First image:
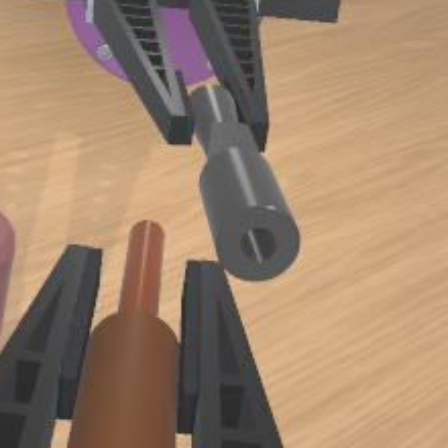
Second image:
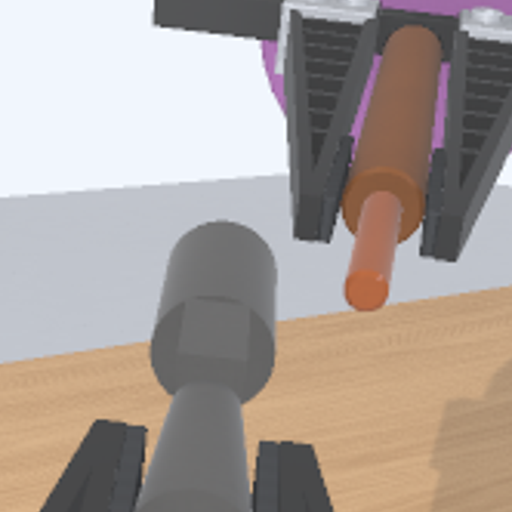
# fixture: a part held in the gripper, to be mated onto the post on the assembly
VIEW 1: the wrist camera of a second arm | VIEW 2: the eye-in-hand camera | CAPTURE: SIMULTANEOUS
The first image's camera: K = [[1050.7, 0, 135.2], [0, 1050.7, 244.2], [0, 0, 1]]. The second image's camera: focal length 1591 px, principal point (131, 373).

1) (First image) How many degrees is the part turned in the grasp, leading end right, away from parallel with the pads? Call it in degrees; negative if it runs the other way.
0

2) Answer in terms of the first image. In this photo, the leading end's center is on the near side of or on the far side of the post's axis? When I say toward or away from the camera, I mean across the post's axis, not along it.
far side

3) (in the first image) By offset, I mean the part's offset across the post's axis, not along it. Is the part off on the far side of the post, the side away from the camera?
Yes

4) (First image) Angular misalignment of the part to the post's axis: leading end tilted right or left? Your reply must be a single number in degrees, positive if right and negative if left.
6

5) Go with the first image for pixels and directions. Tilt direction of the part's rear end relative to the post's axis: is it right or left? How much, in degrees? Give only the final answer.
left, 6°

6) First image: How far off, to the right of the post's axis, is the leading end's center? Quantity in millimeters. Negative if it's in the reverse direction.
16.5

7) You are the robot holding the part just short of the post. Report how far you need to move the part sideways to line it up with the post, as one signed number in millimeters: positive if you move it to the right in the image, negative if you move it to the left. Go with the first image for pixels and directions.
-16.5 mm

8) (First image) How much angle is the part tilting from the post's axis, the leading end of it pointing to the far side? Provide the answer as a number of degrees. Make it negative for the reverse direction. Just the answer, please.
1

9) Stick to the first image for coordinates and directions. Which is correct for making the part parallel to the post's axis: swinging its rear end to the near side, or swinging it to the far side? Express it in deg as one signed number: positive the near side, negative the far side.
-1
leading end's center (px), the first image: (258, 245)
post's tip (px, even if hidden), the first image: (147, 234)
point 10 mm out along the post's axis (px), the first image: (150, 208)
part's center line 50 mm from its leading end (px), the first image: (218, 132)
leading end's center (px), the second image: (221, 272)
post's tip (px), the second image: (365, 292)
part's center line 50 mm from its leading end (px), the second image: (199, 464)
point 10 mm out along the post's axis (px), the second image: (359, 323)
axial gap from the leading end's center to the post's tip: 0.8 mm
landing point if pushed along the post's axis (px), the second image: (222, 270)
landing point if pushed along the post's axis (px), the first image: (258, 247)
